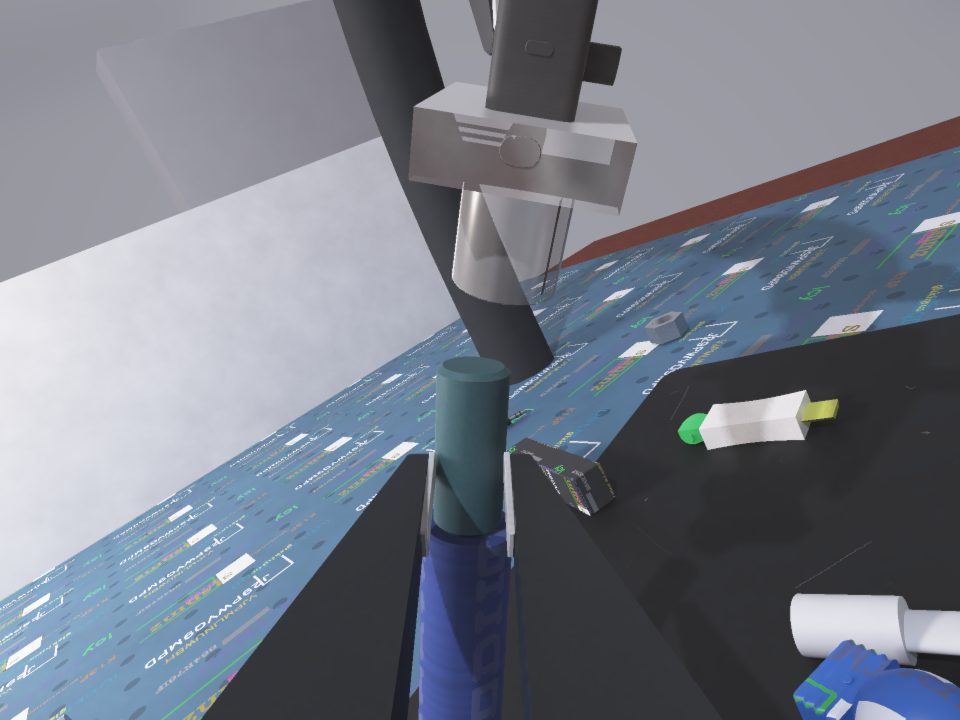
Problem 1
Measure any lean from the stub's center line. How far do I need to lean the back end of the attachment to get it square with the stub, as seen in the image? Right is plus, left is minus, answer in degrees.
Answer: -6°
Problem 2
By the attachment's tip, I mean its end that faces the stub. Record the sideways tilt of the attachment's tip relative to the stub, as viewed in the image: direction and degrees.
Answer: Left, 6°
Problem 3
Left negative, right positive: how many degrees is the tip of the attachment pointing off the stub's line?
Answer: -6°
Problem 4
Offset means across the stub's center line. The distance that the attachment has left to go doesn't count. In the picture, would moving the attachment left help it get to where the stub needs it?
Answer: Yes
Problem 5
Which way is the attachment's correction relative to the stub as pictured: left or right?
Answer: Left
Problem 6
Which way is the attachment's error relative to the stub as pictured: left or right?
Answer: Right
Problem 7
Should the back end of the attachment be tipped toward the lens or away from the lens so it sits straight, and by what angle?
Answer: Away from the lens, 14°
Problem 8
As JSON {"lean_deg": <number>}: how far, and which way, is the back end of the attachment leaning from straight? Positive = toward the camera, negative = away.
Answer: {"lean_deg": 14}
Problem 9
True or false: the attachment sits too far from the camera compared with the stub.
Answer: True
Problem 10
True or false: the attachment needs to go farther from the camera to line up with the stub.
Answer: False
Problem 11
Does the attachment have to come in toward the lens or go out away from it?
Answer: in
